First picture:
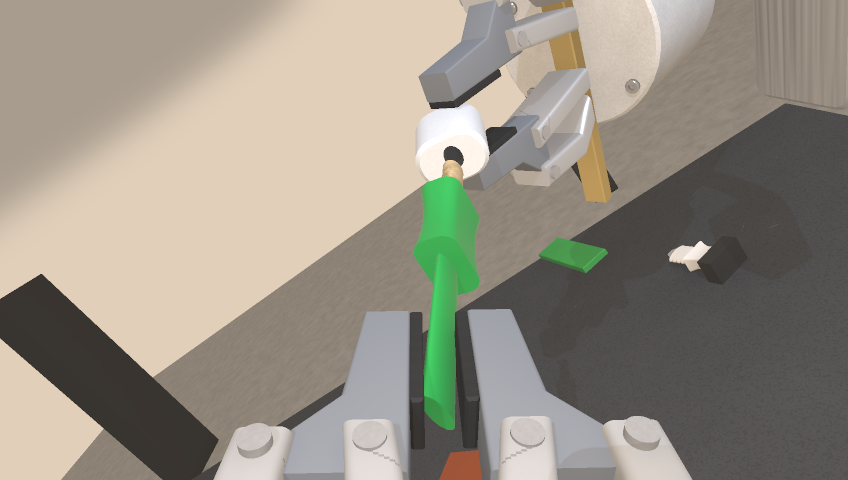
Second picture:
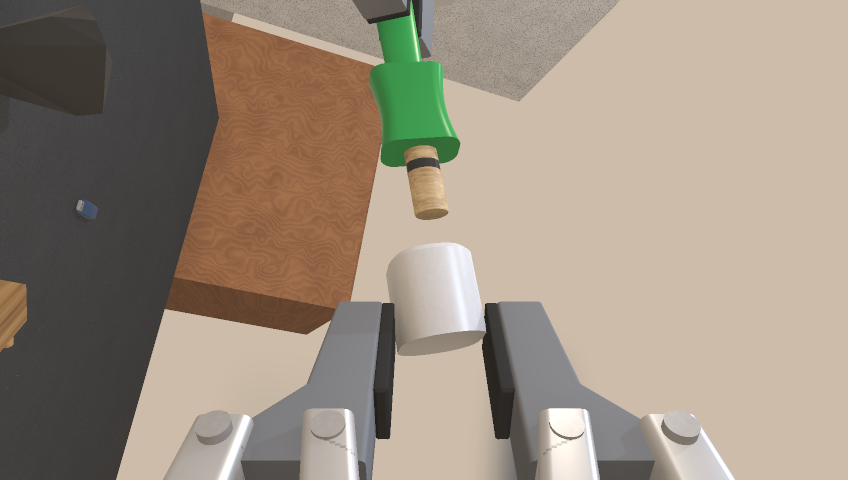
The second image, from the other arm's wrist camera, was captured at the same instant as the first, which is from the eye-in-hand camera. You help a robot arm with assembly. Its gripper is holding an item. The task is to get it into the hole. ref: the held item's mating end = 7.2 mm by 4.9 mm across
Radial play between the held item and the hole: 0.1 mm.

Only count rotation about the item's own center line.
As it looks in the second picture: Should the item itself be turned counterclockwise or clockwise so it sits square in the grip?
counterclockwise
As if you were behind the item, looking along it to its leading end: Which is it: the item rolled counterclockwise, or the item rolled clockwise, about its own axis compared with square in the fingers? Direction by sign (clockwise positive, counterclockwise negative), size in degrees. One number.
-26
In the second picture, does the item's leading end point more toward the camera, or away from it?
toward
